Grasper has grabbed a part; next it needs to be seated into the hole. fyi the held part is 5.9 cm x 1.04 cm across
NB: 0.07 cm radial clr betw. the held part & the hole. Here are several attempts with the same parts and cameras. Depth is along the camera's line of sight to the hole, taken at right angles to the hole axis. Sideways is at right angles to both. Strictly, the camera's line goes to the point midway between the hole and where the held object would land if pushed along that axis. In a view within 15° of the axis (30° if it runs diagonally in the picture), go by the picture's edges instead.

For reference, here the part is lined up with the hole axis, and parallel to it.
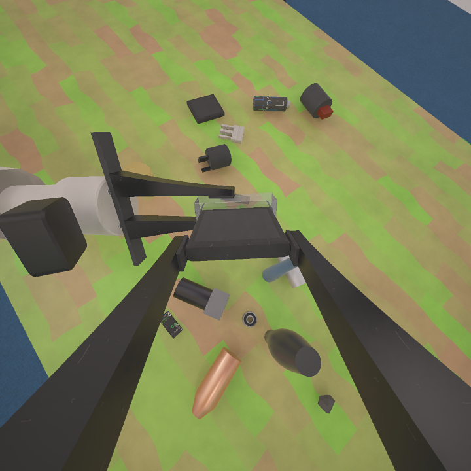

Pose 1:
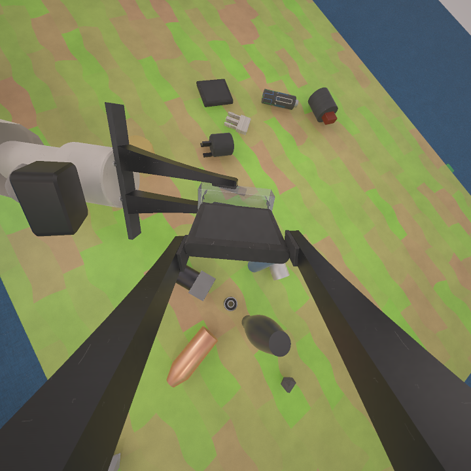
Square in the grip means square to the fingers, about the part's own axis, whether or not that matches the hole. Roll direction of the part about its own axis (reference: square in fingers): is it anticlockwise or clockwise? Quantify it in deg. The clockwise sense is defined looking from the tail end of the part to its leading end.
9 degrees clockwise

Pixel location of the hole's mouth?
(235, 203)

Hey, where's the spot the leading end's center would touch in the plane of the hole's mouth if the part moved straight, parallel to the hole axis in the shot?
(235, 203)

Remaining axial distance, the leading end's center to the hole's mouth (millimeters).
Can't tell exactly at this size: roughly 10 to 29 mm. A closer look would help.

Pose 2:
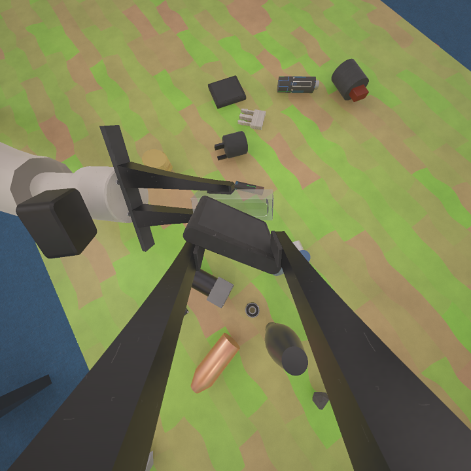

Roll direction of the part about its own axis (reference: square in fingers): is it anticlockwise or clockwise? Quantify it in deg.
28 degrees clockwise

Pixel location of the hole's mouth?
(231, 209)

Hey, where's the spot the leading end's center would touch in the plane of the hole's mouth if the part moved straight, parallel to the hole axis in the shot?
(234, 212)

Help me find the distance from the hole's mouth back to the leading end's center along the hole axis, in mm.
3.3

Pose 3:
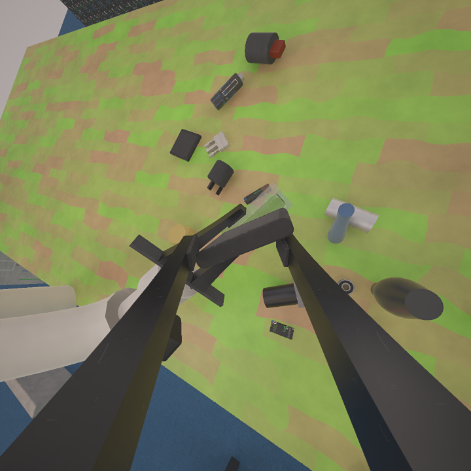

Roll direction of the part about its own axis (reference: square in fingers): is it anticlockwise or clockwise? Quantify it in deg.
22 degrees anticlockwise

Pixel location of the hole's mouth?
(255, 224)

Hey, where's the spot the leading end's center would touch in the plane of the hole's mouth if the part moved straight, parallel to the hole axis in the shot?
(253, 223)

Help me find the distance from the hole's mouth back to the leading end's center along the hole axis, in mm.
6.2

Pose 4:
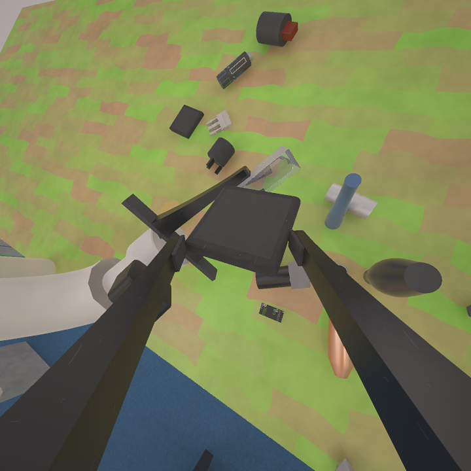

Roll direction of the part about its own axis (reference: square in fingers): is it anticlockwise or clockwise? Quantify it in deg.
5 degrees anticlockwise

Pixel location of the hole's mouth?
(260, 186)

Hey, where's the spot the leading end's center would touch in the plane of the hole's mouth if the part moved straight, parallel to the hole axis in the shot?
(256, 188)

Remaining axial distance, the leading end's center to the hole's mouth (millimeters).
Can't tell exactly at this size: roughly 12 to 30 mm. A closer look would help.

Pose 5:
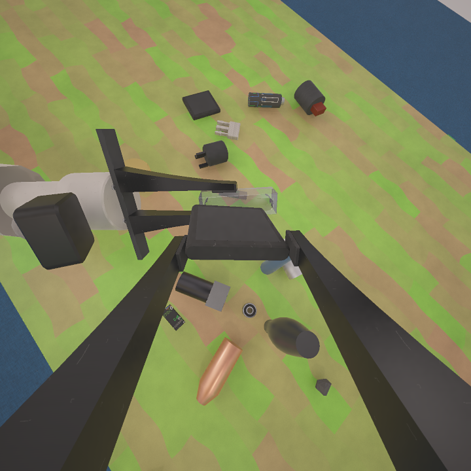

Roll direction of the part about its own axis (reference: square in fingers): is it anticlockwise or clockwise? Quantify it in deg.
9 degrees clockwise

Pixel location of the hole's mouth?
(238, 206)

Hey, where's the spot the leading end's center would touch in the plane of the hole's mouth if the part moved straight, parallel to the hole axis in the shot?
(228, 206)

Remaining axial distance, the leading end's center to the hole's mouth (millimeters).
Can't tell exactly at this size: roughly 6 to 24 mm. A closer look would help.

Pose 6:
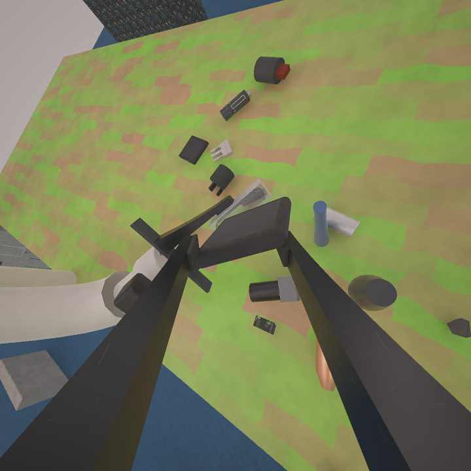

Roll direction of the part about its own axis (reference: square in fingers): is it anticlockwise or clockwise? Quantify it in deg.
24 degrees anticlockwise

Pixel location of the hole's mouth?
(239, 212)

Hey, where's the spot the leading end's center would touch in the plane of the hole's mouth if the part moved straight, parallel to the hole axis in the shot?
(252, 202)

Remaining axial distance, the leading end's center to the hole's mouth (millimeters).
Can't tell exactly at this size: roughly 26 to 47 mm. A closer look would help.
